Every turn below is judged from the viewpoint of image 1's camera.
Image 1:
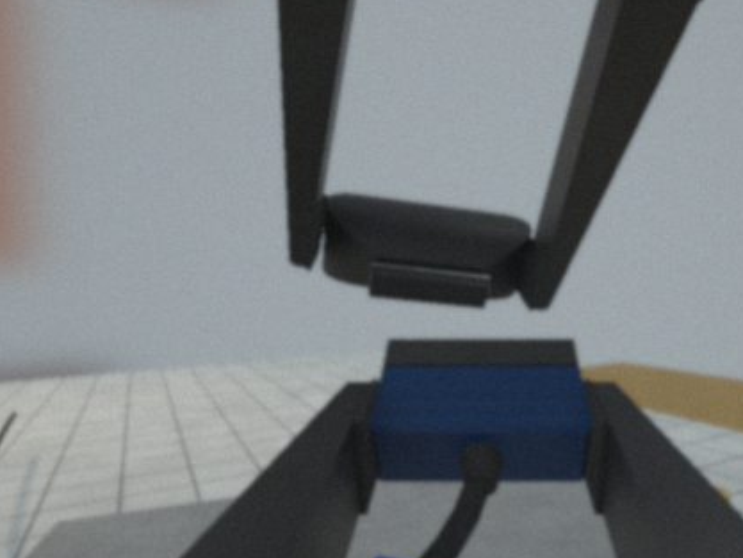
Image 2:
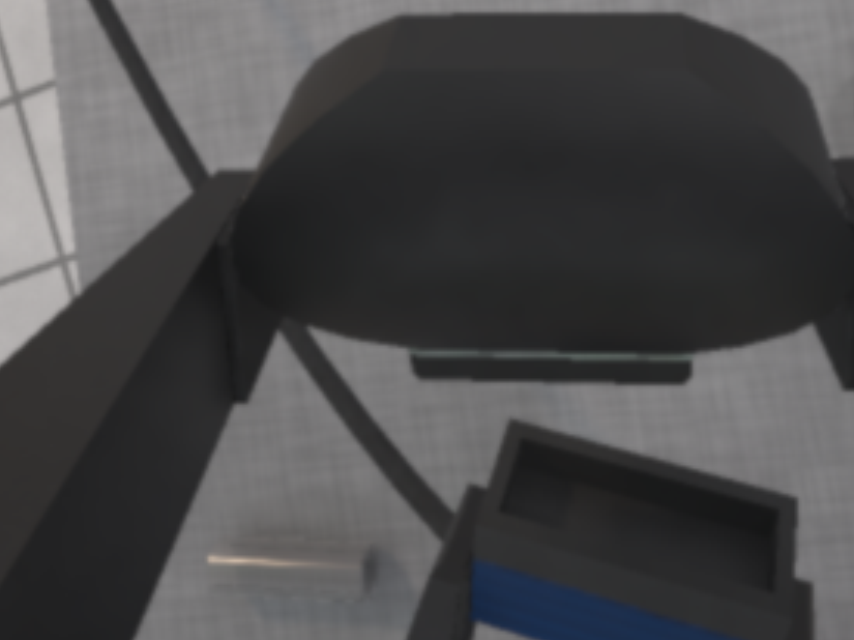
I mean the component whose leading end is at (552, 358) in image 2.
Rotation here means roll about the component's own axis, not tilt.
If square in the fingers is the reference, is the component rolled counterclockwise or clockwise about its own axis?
Counterclockwise
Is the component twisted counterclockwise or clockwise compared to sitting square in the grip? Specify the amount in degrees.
4 deg counterclockwise
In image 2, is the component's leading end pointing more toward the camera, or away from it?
Away
